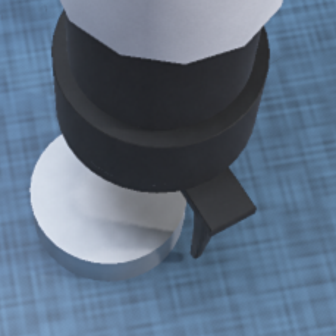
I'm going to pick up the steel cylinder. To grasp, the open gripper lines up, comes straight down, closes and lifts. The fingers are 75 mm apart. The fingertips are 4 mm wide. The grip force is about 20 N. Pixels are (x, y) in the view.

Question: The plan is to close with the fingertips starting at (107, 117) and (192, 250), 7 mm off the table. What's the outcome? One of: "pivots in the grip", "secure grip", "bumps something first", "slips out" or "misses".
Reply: slips out
